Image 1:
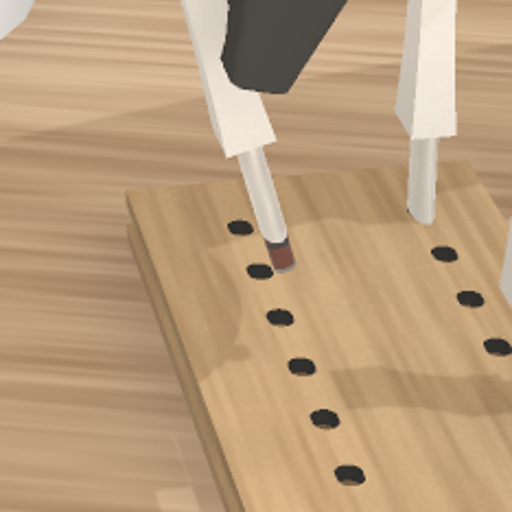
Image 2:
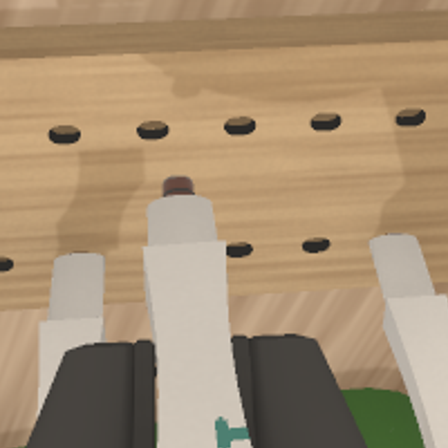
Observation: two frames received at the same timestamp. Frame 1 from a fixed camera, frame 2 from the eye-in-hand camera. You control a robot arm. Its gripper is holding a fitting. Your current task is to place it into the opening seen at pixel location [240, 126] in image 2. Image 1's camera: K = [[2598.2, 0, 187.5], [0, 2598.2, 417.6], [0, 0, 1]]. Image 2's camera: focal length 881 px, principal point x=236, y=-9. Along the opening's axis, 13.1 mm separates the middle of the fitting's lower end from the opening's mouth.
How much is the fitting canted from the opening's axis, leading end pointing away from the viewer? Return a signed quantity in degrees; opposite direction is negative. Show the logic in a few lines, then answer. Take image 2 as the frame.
Leading end at x=177, y=185
30 mm back along its center line: x=191, y=334
If it were straight, that would be at x=186, y=397
The difference has a component of 51.7 px toward the viewer
At about 6.35 px/mm, that's 51.7 / 6.35 = 8.1 mm
Its rear end leans asin(8.1 / 30) = 16° that way, so its leading end points away from the viewer
Answer: 16
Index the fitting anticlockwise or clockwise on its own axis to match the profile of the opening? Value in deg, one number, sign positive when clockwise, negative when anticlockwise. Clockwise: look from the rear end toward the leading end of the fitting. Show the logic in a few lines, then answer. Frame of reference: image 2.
Across its leading end, its midline runs from x=162, y=186 to x=192, y=184
Matched to the opening, that would run from x=162, y=186 to x=192, y=184
So it's rolled about 0°
Answer: 0
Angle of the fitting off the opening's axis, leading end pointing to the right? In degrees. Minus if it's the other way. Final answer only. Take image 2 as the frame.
-2
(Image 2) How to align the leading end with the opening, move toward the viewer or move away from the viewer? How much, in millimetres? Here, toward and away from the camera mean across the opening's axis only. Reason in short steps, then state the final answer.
Image 2: leading end at x=177, y=185, opening at x=240, y=126
Image 1: leading end at x=284, y=264, opening at x=280, y=317
Let g be the gap along the axis, d the offset away from image 2's camera, and s the offset to the right in image 2
s ≈ -9.2 mm
In image 2 it looks 6.4 mm out along the axis: 0.65 g + 0.76 d + 0.04 s = 6.4
In image 1 it looks 0.3 mm across the axis (right is positive): 0.96 d - 0.29 s = 0.3
Solving: g = 13.3 mm, d = -2.5 mm
Answer: away, 2.5 mm
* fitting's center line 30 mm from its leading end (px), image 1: x=219, y=53
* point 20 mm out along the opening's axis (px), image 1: x=283, y=180
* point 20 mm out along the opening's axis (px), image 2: x=254, y=231
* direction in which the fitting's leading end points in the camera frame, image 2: [-0.11, -0.27, 0.96]
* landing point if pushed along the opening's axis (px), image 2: x=174, y=119
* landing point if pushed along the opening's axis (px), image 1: x=282, y=355
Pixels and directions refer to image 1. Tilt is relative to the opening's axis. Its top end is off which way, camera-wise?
Toward the camera.
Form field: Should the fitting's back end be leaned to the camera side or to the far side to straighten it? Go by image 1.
The back end should be leaned 2° to the far side.
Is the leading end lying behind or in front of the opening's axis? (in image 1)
in front
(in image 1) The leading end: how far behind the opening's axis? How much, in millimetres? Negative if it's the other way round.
-9.5
